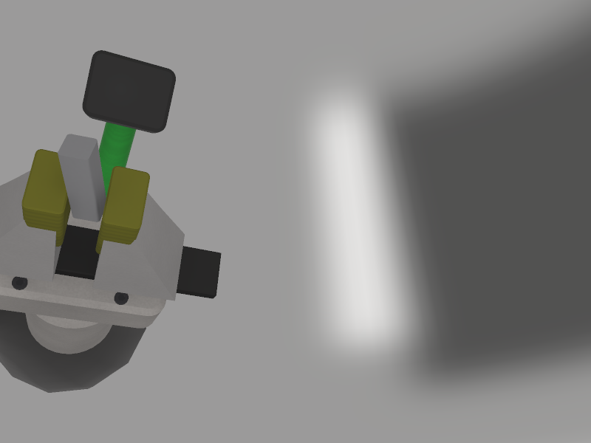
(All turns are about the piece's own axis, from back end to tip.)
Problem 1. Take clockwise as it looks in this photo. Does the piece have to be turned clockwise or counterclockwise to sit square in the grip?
Counterclockwise

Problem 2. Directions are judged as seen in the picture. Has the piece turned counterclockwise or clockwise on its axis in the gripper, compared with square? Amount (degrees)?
9 degrees clockwise

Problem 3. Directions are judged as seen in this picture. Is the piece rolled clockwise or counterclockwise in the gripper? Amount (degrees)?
9 degrees clockwise
